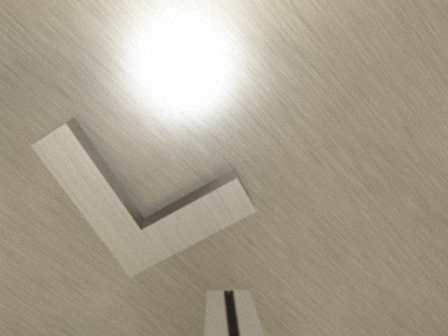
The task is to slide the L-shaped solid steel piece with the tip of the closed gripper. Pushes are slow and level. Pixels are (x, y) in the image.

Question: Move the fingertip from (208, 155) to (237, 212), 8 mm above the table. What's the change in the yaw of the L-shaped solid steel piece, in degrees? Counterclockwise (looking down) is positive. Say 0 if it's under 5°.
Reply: -24
